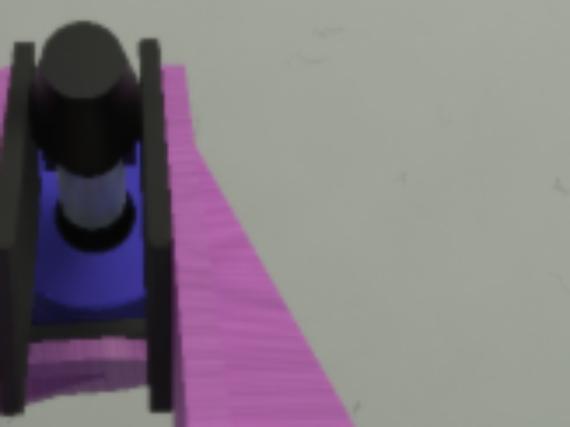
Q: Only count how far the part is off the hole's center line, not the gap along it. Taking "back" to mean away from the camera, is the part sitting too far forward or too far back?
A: too far back

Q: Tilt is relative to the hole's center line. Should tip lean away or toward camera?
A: toward

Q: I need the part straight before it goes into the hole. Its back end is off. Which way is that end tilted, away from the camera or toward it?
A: Toward the camera.
